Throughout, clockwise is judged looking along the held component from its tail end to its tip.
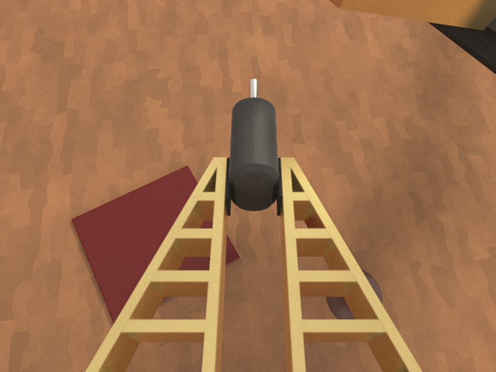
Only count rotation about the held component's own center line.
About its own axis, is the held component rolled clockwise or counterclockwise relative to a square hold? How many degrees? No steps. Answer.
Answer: 0 deg
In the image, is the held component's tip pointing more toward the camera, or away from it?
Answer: Away
